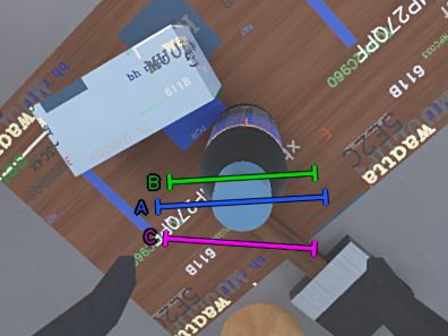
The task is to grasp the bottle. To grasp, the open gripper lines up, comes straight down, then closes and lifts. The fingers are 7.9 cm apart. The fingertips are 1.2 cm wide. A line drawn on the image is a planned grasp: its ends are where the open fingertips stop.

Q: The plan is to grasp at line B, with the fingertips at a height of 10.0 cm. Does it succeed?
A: Yes
